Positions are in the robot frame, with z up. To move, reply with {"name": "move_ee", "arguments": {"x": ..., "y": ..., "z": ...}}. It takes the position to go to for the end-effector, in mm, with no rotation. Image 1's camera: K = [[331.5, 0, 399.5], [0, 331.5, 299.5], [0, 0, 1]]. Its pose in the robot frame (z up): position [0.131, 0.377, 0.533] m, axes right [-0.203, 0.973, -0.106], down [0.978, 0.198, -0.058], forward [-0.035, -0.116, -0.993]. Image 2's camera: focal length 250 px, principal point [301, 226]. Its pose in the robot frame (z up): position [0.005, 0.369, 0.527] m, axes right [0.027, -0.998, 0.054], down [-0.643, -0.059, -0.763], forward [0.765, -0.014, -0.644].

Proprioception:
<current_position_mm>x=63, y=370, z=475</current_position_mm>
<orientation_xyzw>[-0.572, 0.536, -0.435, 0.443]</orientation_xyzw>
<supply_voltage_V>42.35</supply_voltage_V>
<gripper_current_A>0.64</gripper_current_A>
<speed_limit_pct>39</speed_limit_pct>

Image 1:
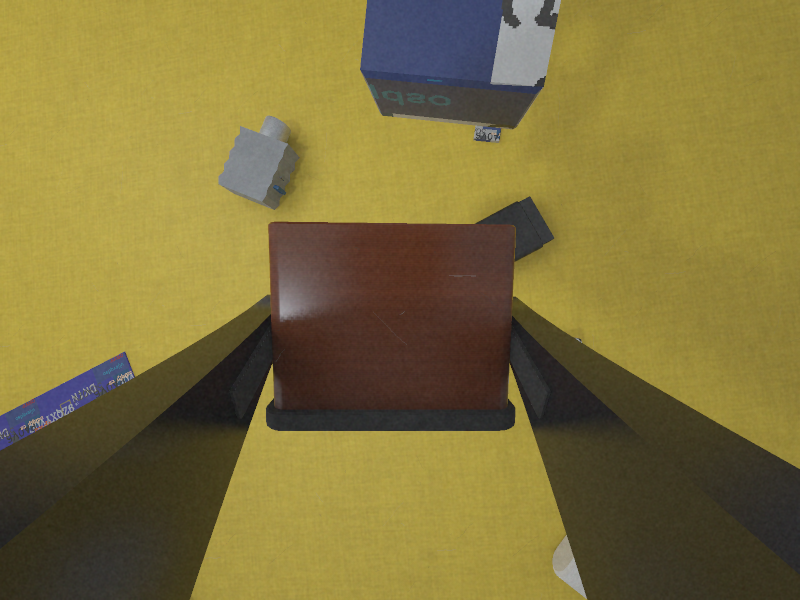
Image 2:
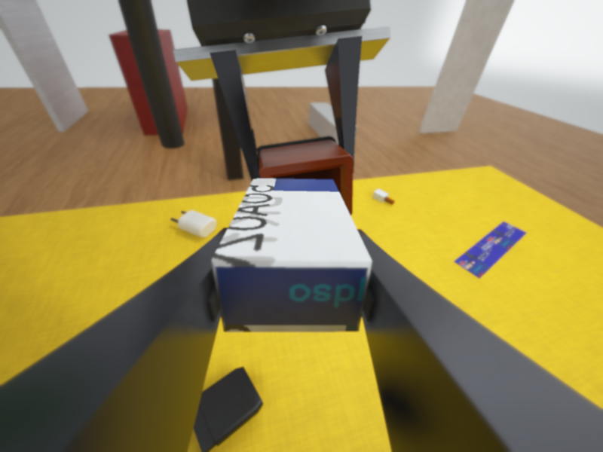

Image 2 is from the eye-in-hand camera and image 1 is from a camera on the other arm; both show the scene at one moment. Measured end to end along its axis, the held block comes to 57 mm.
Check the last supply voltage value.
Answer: 42.35 V
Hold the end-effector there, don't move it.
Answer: {"name": "move_ee", "arguments": {"x": 63, "y": 370, "z": 475}}
